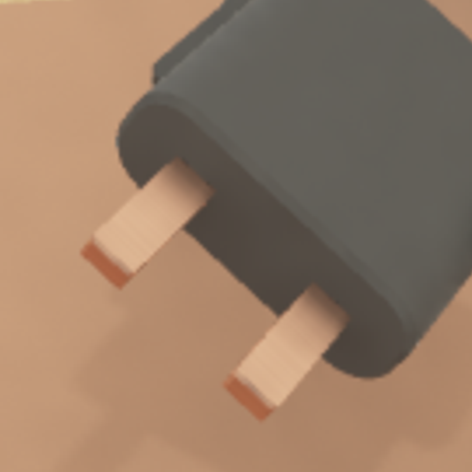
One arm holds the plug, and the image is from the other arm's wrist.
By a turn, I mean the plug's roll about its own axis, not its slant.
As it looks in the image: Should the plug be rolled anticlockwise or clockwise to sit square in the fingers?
Anticlockwise
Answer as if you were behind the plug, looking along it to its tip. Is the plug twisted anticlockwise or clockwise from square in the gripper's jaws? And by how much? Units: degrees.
Anticlockwise, 24 degrees
